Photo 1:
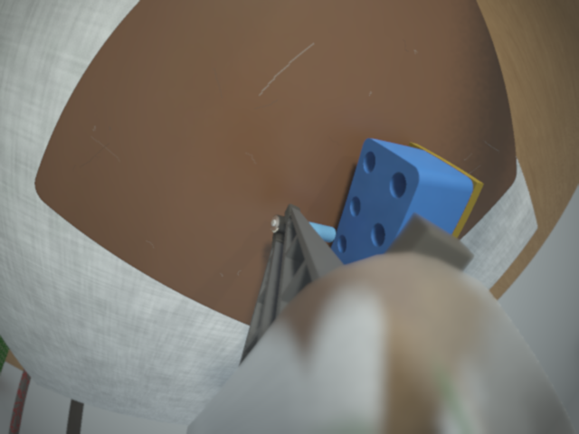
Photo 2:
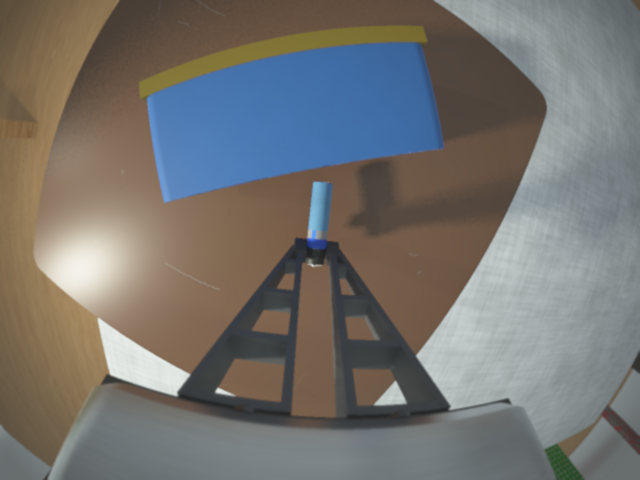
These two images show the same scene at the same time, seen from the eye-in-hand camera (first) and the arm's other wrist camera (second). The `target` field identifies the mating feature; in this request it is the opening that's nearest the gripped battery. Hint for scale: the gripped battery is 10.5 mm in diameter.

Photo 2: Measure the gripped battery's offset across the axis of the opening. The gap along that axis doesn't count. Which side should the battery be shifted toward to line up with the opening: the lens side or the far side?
the lens side

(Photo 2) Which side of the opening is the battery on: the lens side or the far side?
the far side

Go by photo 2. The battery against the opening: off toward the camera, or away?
away

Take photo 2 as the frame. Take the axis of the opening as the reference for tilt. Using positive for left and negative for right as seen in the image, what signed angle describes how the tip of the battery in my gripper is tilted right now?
-16°

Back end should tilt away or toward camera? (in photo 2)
away

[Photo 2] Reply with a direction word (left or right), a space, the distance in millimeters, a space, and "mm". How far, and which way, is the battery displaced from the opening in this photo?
left 4.8 mm

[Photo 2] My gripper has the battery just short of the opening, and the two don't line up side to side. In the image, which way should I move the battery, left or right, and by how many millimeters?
Right, 4.8 mm

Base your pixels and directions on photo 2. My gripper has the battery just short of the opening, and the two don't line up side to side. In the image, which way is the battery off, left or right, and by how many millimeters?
Left, 4.8 mm
